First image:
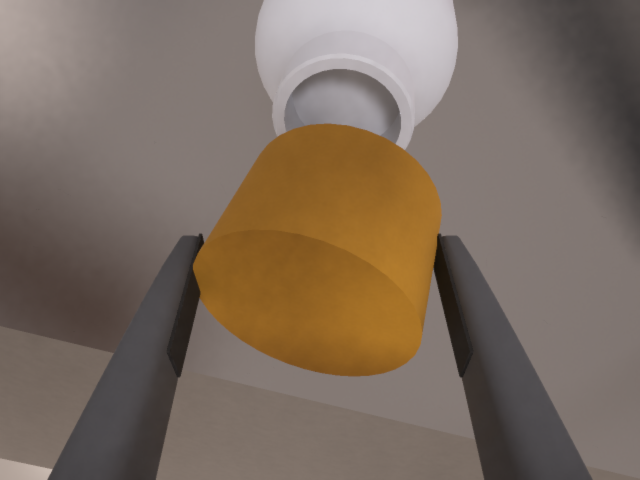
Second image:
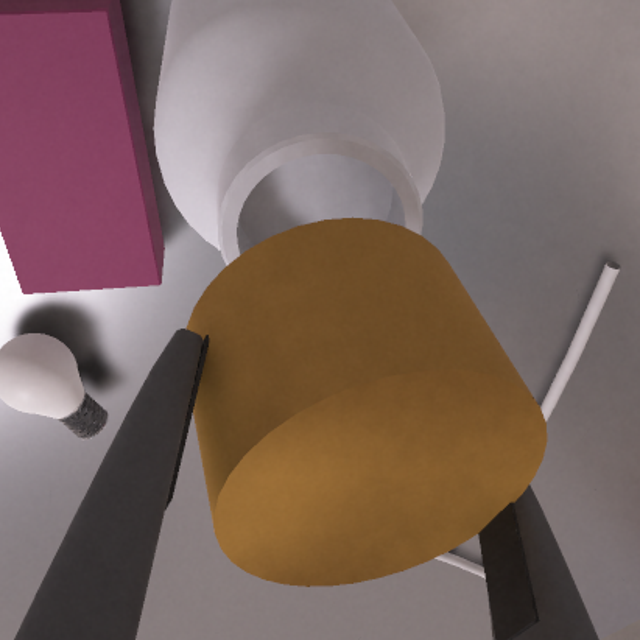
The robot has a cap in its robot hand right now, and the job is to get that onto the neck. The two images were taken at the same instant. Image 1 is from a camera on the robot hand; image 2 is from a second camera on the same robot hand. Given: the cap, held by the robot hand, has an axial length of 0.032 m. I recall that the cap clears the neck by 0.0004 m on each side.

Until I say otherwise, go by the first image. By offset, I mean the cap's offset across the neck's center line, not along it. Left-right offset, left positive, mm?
-4 mm
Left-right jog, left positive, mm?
4 mm
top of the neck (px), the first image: (341, 124)
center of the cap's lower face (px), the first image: (342, 207)
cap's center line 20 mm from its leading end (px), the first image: (319, 269)
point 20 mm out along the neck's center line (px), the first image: (334, 167)
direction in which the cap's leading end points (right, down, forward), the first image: [0.28, -0.71, 0.64]
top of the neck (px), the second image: (322, 234)
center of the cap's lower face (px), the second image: (325, 339)
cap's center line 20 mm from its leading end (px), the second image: (361, 430)
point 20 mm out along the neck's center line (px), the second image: (334, 292)
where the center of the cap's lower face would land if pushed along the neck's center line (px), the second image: (305, 229)
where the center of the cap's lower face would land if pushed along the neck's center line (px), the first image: (354, 124)
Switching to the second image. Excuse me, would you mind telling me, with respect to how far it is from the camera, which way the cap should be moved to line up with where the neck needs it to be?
Farther from the camera
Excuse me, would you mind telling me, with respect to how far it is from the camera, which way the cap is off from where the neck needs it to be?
Too near the camera
